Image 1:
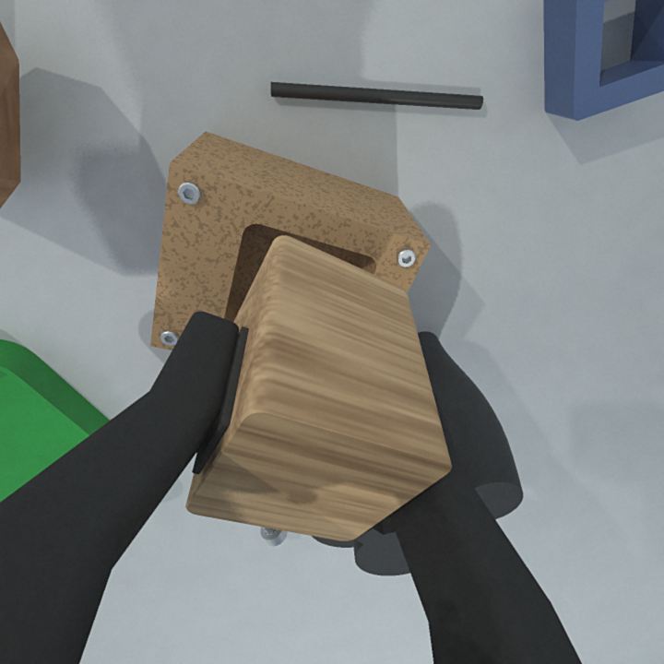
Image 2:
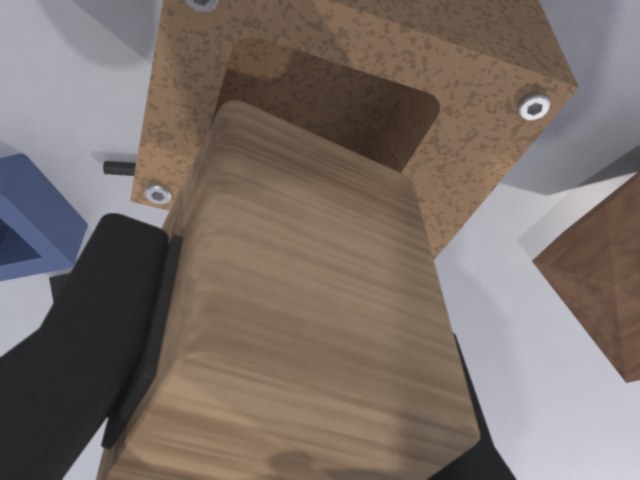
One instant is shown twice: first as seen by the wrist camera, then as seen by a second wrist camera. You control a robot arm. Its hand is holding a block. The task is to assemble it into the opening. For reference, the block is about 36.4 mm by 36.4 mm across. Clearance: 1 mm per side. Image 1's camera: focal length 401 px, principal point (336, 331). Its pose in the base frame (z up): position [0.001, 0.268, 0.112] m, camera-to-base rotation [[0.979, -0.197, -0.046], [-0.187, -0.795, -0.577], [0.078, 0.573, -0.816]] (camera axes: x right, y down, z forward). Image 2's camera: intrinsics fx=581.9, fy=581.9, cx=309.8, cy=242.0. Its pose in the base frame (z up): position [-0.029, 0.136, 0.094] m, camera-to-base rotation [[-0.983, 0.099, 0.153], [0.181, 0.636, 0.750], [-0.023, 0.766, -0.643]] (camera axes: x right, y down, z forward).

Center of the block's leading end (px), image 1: (315, 314)
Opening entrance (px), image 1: (296, 299)
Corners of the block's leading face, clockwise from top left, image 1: (278, 230), (411, 290), (341, 376), (226, 336)
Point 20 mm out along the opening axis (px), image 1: (296, 338)
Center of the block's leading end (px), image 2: (280, 216)
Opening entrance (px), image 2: (310, 148)
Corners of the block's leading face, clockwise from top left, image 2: (226, 92), (420, 181), (319, 305), (151, 248)
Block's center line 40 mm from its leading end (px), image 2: (277, 412)
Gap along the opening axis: 15 mm
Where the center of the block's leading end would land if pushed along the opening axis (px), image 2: (284, 161)
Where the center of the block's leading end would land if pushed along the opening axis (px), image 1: (313, 288)
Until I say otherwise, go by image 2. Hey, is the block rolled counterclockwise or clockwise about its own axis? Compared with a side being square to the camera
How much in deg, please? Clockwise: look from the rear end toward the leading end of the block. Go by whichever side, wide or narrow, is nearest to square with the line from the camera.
Clockwise, 25.8°
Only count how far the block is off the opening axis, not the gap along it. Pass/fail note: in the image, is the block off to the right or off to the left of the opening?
Off to the left
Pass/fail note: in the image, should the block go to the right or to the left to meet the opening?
To the right
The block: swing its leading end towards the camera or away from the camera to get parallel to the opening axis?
Towards
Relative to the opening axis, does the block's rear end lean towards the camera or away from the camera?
Towards
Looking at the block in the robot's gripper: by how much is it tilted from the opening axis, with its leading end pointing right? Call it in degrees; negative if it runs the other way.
-2.4
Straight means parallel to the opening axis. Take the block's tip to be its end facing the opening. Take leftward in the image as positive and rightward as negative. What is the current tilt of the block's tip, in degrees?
2.4°
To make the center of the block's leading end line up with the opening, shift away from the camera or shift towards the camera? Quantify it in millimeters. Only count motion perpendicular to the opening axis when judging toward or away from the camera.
Towards, 4 mm
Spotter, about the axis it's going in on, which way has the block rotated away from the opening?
Clockwise
